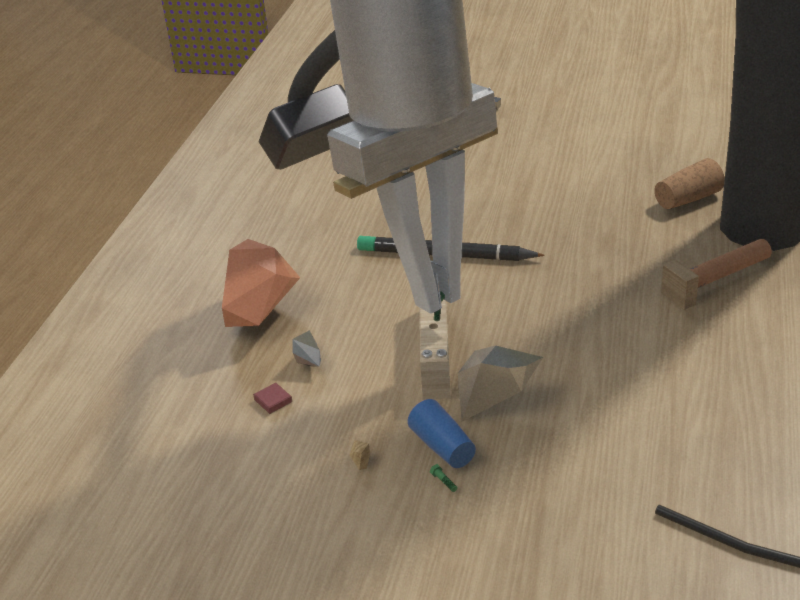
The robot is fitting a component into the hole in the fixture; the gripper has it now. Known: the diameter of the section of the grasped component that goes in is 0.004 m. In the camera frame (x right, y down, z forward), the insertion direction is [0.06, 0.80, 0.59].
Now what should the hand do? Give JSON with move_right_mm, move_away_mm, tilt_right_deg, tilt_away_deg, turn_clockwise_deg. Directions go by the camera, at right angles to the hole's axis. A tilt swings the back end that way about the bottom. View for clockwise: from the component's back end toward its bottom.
{"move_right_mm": -2.2, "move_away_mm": 1.8, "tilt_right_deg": -6, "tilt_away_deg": 3, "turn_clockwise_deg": 0}
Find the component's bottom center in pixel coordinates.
(436, 319)
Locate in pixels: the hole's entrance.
(433, 326)
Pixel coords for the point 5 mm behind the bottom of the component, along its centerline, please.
(437, 312)
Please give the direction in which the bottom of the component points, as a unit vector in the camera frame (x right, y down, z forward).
[-0.04, 0.78, 0.63]
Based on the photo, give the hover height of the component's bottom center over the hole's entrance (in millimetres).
6.2
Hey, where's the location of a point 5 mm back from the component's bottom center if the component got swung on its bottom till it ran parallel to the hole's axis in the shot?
(436, 312)
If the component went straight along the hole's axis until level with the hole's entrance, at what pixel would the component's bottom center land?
(437, 327)
